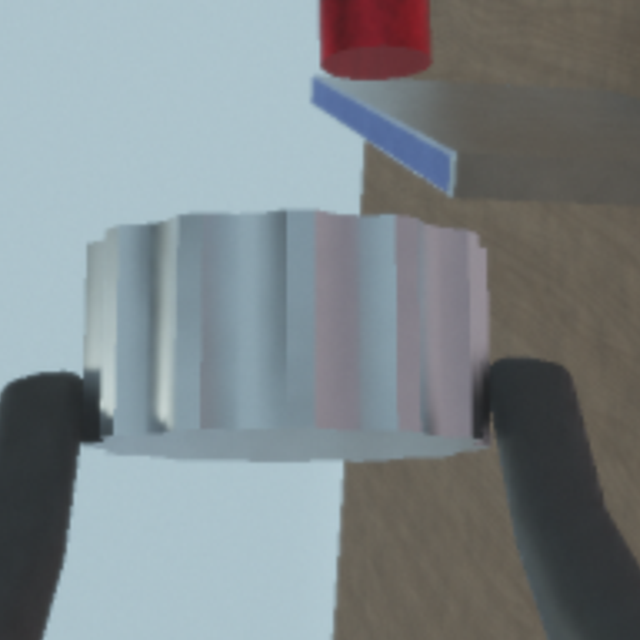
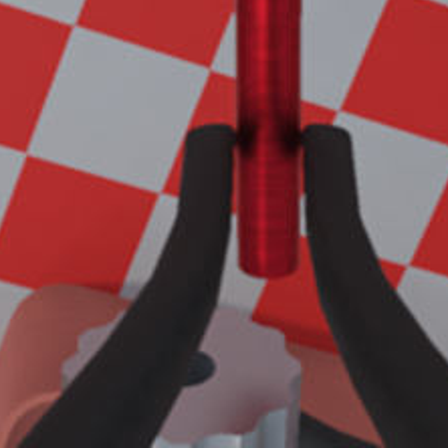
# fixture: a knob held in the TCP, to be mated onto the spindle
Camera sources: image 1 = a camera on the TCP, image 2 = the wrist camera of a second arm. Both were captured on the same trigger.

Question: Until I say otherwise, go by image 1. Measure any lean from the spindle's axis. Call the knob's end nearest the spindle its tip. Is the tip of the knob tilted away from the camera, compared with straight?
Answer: No

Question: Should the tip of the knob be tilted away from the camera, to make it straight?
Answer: Yes

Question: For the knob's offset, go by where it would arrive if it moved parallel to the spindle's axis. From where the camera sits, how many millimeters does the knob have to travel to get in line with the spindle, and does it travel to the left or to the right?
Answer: 7.0 mm, to the right

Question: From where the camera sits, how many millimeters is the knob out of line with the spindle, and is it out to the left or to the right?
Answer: 7.0 mm, to the left

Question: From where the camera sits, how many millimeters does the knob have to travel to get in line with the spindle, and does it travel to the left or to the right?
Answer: 7.0 mm, to the right

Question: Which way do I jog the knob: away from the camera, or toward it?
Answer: toward

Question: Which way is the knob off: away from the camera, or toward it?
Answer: away

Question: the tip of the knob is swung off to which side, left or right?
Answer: right

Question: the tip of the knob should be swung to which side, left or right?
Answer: left

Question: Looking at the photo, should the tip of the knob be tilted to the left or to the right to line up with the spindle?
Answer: To the left.
